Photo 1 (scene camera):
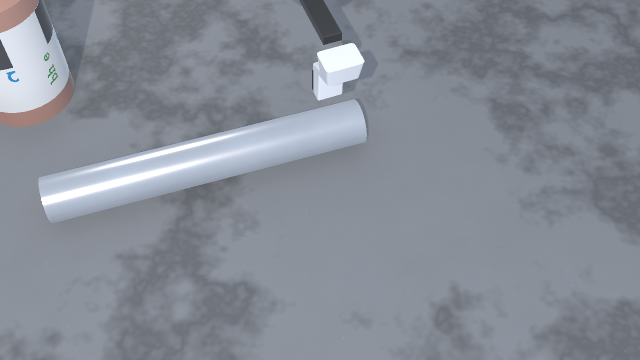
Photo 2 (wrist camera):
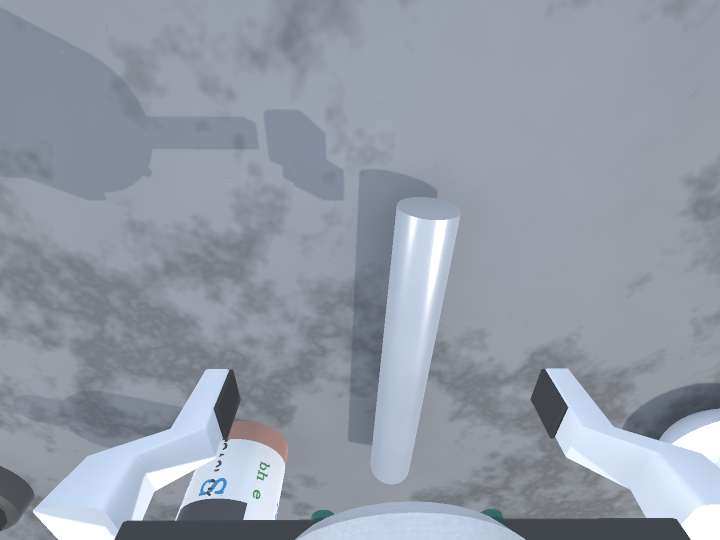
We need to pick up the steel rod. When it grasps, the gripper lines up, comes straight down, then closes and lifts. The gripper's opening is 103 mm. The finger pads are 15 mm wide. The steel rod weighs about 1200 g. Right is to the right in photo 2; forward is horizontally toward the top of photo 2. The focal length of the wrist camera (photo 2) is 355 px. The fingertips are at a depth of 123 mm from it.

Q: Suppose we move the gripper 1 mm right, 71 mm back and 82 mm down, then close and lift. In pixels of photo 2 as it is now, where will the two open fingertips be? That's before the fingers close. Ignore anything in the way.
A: (295, 361) and (455, 360)

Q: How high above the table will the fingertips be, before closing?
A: 8 mm

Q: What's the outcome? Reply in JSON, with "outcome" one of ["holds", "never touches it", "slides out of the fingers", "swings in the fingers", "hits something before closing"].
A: {"outcome": "holds"}

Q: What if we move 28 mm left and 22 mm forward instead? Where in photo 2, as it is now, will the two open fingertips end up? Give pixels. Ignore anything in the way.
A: (134, 335) and (463, 335)

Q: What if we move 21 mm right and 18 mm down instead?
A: (304, 348) and (569, 347)

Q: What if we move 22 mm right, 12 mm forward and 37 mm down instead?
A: (311, 294) and (558, 294)

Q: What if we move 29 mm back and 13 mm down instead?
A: (258, 408) and (504, 407)
